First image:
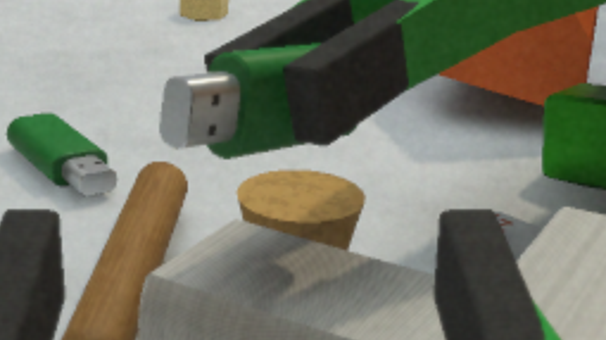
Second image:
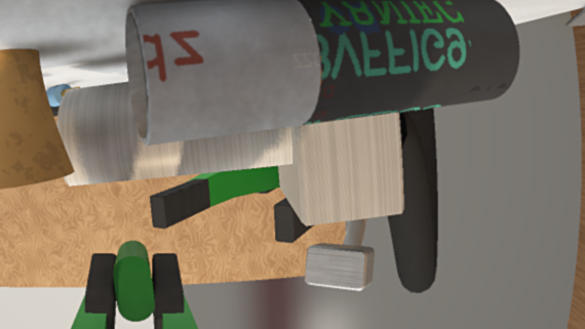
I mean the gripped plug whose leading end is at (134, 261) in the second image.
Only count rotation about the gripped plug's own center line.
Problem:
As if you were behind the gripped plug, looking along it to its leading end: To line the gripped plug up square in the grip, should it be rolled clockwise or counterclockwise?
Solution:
Clockwise
